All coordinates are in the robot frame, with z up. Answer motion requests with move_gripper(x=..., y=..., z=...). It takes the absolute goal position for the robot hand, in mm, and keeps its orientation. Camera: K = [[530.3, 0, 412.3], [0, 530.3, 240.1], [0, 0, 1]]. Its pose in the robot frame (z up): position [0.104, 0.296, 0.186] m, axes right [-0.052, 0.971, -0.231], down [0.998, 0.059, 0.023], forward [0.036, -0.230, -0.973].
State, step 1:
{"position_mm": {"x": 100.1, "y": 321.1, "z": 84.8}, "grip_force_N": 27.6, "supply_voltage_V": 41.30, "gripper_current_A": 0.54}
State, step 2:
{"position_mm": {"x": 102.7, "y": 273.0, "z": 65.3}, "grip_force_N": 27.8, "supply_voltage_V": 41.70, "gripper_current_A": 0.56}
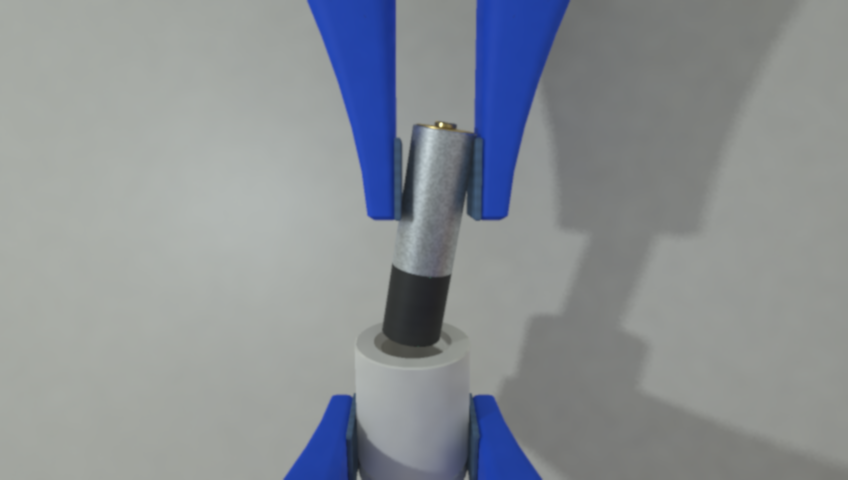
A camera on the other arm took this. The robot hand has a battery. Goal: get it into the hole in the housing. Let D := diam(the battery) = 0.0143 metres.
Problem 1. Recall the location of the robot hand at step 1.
{"x": 100.1, "y": 321.1, "z": 84.8}
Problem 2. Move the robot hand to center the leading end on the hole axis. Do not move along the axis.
move_gripper(x=102.7, y=273.5, z=65.2)
